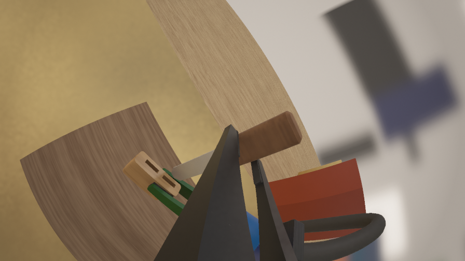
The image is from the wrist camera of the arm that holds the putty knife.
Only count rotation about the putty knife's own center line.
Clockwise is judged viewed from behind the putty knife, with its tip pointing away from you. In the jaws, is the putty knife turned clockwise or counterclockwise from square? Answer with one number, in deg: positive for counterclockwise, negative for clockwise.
-20
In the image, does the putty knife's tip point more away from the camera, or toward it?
away
